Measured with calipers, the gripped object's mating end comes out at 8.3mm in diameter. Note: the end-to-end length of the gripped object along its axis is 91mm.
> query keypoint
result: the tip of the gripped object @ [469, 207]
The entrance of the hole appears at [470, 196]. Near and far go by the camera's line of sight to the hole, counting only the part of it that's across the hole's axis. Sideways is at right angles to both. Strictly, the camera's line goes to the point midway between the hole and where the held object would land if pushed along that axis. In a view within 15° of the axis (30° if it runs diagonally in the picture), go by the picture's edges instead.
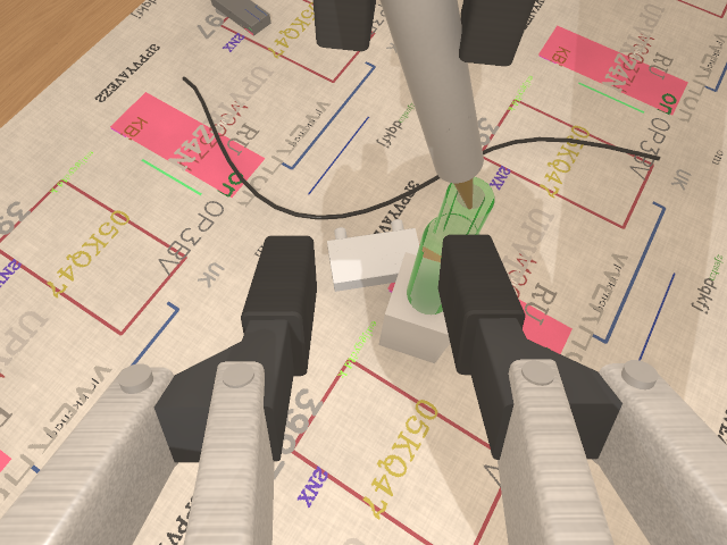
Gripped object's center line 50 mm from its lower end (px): [445, 106]
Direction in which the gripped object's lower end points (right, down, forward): [0.31, 0.38, 0.87]
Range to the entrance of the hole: 17.2 cm

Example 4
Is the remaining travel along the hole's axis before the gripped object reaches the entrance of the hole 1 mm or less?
Yes
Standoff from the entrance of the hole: 1 mm
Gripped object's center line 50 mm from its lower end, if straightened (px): [515, 102]
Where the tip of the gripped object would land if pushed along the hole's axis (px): [469, 208]

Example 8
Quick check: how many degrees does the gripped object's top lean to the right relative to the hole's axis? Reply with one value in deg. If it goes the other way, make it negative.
-18.1

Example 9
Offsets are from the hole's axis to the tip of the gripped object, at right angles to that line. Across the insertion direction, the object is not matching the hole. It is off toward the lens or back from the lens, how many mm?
Toward the lens, 5 mm.

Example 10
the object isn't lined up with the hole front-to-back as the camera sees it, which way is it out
forward, toward the camera
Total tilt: 19.4°
